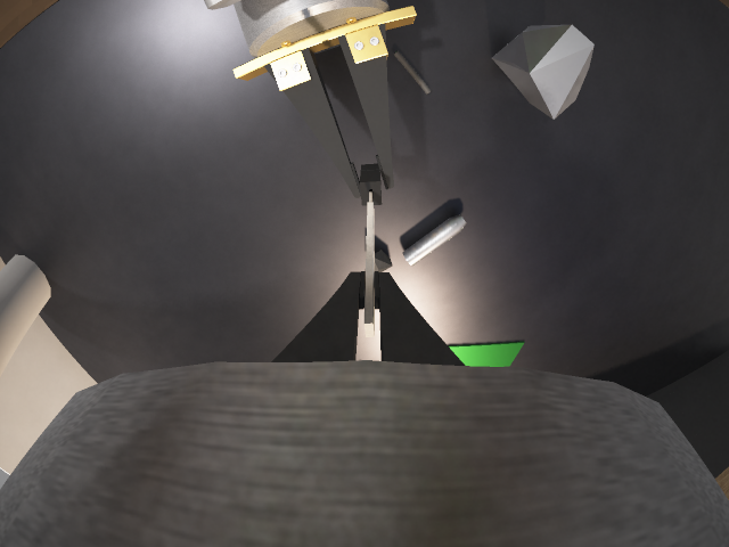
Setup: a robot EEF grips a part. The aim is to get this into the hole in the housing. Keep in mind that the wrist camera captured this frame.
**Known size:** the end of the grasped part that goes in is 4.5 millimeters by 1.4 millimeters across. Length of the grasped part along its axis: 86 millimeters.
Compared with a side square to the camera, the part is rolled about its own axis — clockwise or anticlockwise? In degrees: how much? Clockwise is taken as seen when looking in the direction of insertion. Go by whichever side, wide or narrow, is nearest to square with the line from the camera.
Hard to tell from this view: somewhere between 16.0° clockwise and 18.0° anticlockwise. I'd look again from closer, or from another side.
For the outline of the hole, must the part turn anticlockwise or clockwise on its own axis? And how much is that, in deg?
Hard to tell from this view: probably between 5.0° clockwise and 29.0° anticlockwise. I'd look again from closer, or from another side.
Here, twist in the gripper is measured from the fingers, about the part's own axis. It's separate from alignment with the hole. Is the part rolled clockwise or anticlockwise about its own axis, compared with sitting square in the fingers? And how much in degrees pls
Unclear from this view: probably between 6.0° clockwise and 28.0° anticlockwise. I'd look again from closer, or from another side.
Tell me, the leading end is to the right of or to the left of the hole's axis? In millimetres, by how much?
0.0 mm
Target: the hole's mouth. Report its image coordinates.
(371, 193)
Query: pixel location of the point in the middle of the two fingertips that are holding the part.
(369, 276)
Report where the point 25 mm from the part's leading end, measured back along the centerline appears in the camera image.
(370, 221)
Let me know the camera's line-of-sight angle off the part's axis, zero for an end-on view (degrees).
26.7
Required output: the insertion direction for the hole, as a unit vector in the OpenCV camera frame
[0.02, -0.64, 0.77]
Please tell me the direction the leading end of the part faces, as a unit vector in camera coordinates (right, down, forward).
[0.02, -0.64, 0.77]
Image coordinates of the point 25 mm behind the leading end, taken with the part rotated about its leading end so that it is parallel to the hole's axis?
(370, 221)
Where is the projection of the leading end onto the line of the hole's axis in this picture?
(371, 195)
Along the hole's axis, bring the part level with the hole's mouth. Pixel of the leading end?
(370, 193)
